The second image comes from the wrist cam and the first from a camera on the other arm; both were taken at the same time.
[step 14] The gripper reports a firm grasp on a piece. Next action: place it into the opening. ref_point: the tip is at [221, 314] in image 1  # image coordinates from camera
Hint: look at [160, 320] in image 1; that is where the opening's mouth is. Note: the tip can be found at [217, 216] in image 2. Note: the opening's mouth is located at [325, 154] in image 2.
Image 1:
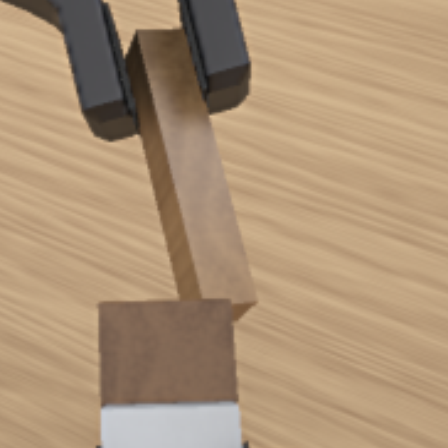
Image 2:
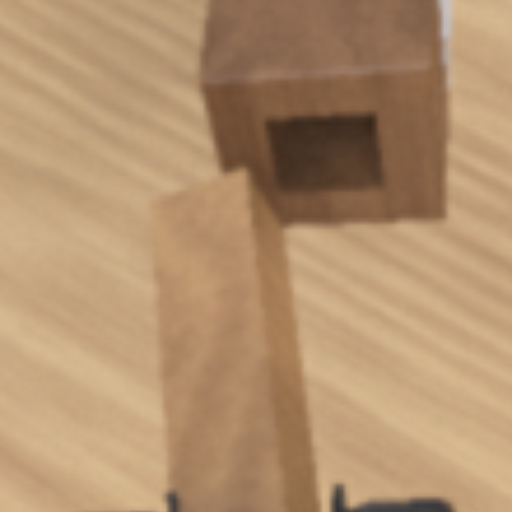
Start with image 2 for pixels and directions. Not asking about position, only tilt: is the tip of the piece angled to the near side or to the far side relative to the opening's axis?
Far side
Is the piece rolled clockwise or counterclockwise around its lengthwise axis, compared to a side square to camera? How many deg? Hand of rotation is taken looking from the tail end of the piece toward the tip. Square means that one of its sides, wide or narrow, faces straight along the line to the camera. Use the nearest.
Counterclockwise, 19°
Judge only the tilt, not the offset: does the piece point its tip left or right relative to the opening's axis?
Left
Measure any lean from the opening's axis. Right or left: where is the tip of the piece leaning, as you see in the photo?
left
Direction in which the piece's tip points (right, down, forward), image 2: [-0.04, -0.78, 0.62]
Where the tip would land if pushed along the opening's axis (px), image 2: [220, 197]
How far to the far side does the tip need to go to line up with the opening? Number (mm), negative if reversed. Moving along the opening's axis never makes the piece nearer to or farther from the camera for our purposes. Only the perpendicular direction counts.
-6.3
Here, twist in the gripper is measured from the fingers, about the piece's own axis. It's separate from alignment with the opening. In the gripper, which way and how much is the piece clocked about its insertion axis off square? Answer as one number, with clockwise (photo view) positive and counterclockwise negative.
-24°
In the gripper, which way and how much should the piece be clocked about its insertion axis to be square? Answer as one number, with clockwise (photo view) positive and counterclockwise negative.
24°
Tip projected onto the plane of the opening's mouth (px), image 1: [222, 328]
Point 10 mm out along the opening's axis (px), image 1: [157, 255]
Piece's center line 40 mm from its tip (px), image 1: [163, 84]
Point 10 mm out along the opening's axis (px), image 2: [318, 250]
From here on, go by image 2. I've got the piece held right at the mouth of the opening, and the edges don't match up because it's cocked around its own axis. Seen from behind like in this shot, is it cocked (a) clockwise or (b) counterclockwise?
b
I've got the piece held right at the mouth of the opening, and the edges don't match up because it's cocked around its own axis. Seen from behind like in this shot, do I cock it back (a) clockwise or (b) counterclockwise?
a
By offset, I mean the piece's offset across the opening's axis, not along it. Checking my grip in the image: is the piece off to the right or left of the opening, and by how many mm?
Left, 8.2 mm
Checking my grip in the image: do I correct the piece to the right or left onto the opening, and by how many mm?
Right, 8.2 mm
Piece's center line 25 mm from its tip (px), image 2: [242, 465]
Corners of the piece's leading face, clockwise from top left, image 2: [149, 202], [245, 167], [284, 230], [191, 263]
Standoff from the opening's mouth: 2.1 mm
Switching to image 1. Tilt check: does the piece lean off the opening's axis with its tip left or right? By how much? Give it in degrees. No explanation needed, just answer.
Right, 10°
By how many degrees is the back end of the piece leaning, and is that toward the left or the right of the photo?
10°, toward the left.
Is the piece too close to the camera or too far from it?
Too far
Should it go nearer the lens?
Yes
